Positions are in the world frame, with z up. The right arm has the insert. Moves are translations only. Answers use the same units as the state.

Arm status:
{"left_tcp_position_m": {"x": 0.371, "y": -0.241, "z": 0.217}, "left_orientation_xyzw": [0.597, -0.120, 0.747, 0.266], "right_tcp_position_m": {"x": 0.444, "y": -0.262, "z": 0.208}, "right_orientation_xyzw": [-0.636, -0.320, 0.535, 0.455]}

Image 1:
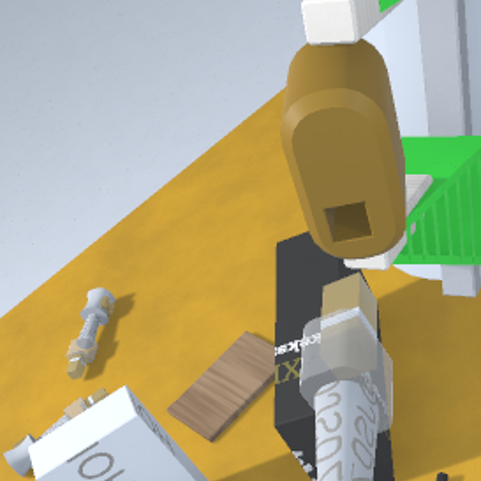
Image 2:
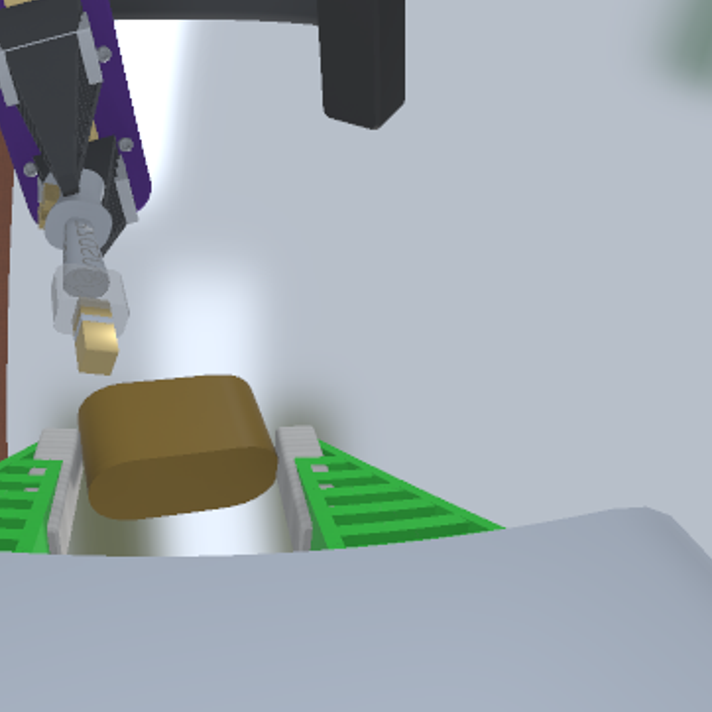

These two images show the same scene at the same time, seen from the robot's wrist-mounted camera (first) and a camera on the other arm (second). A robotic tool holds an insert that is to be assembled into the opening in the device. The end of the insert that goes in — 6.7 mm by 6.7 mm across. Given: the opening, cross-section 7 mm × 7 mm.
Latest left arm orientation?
[0.597, -0.120, 0.747, 0.266]
